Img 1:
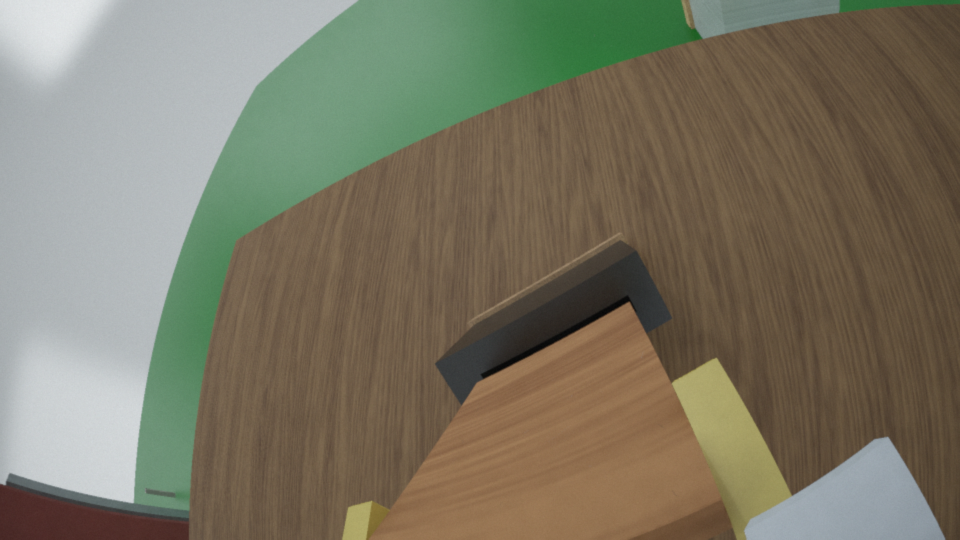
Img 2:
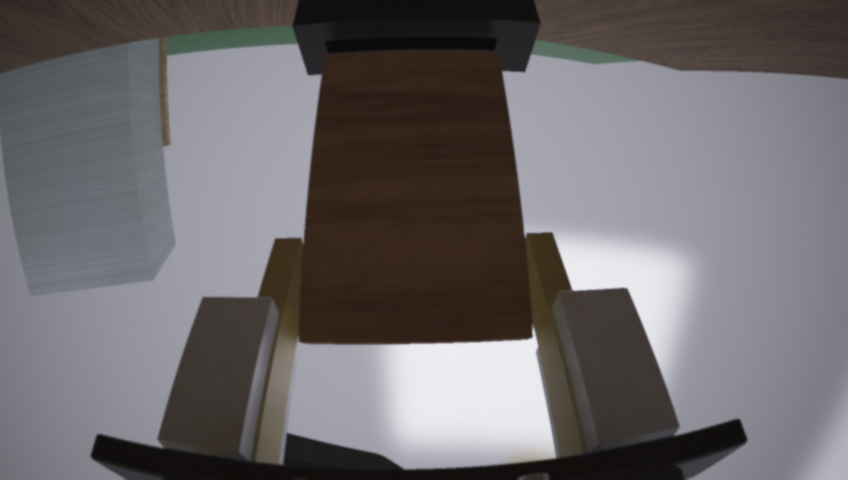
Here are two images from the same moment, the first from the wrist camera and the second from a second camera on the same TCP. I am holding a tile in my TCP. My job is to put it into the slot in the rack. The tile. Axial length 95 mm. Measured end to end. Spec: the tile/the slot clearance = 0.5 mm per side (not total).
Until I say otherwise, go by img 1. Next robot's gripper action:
It's lined up and straight, so slide it straight in.

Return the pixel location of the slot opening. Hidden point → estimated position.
[555, 345]

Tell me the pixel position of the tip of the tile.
[554, 352]

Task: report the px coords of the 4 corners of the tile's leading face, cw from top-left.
[477, 382], [629, 301], [637, 316], [485, 395]

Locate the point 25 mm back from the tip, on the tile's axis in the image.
[547, 381]

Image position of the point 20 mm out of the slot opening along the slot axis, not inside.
[551, 366]

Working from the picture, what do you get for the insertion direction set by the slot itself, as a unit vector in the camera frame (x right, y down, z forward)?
[0.26, -0.14, 0.95]

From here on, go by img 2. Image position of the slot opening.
[411, 43]

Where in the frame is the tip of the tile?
[411, 55]

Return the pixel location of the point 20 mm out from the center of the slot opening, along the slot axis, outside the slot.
[411, 84]

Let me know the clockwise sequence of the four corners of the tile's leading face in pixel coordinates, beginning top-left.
[324, 54], [498, 51], [496, 62], [327, 64]

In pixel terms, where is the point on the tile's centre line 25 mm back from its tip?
[412, 112]

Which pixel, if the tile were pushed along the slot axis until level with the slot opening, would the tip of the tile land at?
[411, 42]

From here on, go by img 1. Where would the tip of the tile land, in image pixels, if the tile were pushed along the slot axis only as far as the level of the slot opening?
[555, 346]
